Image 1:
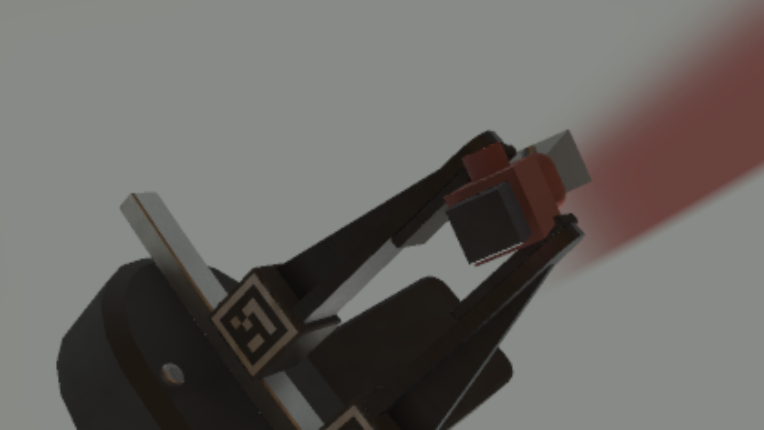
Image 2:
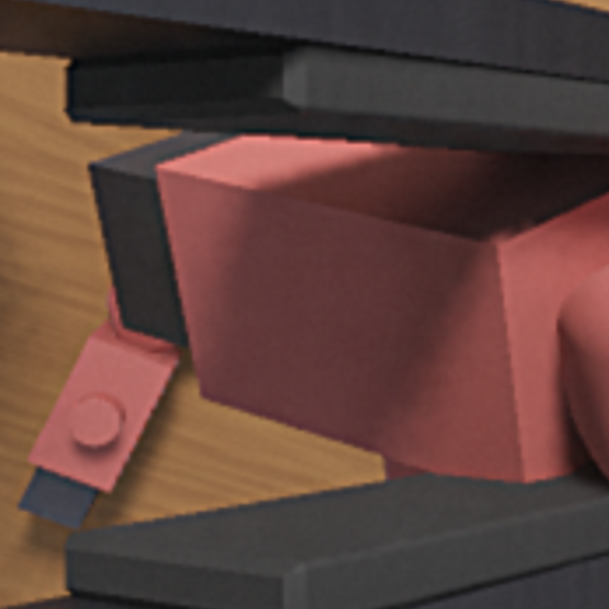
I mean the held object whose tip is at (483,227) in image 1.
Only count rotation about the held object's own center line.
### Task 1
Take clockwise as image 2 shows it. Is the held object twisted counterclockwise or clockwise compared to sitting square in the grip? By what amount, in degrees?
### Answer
Counterclockwise, 20°

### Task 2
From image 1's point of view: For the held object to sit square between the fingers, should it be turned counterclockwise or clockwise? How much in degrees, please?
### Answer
Counterclockwise, 20°

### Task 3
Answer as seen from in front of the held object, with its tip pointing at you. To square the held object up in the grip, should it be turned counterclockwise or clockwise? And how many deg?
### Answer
Counterclockwise, 20°
